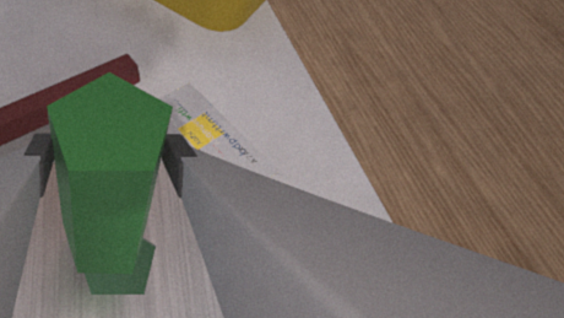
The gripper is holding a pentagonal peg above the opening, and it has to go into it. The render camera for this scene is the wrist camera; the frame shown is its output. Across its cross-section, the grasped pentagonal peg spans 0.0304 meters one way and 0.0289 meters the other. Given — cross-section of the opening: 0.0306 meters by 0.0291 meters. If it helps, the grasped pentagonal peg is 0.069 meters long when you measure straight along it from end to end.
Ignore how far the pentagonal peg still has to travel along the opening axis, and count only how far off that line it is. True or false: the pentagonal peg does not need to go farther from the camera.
True
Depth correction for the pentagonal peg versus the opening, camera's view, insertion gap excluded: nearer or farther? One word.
nearer
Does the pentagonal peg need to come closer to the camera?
Yes.
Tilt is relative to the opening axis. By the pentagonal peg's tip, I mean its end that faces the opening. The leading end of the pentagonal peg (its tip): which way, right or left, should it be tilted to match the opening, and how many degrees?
Left, 2°
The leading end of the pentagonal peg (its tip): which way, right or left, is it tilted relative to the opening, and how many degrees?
Right, 2°
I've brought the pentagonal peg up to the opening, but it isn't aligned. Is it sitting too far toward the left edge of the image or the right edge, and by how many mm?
The left edge, 6 mm
